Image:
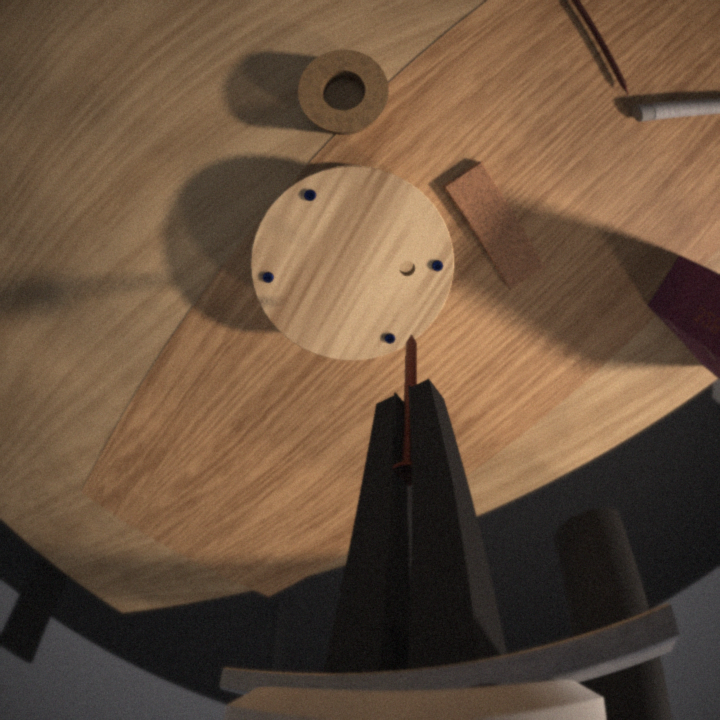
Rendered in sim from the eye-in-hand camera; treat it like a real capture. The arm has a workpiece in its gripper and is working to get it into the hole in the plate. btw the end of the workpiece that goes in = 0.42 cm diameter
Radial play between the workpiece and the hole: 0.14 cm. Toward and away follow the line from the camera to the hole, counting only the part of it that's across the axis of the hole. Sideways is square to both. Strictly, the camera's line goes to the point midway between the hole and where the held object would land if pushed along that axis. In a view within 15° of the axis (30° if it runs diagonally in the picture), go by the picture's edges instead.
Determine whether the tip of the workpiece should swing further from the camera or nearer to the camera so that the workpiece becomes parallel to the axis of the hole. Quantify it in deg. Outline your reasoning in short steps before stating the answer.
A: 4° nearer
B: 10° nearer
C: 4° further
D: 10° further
Tip at [411, 335]
50 mm back along its center line: [409, 429]
If it were straight, that would be at [435, 412]
The difference has a component of 9.3 px further from the camera
At about 2.77 px/mm, that's 9.3 / 2.77 = 3.4 mm
Its back end leans asin(3.4 / 50) = 4° that way, so its tip points nearer to the camera
=> C
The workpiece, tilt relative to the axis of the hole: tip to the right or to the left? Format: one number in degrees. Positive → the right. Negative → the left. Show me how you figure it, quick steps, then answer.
Tip at [411, 335]
50 mm back along its center line: [409, 429]
If it were straight, that would be at [435, 412]
The difference has a component of 31.5 px to the left
At about 3.55 px/mm, that's 31.5 / 3.55 = 8.9 mm
Its back end leans asin(8.9 / 50) = 10° that way, so its tip points to the right
=> 10
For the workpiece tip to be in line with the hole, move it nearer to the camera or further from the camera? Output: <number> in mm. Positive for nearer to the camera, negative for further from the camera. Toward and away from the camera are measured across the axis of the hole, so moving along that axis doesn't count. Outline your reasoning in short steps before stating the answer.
Tip at [411, 335], hole at [407, 268]
Gap along the axis ≈ 28.9 mm
Pushed straight in, it lands at [402, 307]
Its miss has a component of 34.6 px further from the camera
Scale that way ≈ 2.13 px/mm
Offset = 34.6 / 2.13 = 16.2 mm
=> 16.2
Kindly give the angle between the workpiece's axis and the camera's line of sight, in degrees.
32°
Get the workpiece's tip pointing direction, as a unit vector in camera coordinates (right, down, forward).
[0.11, -0.59, 0.80]
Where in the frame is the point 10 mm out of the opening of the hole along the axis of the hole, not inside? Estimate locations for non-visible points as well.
[410, 275]
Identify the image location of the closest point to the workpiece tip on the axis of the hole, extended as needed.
[417, 289]
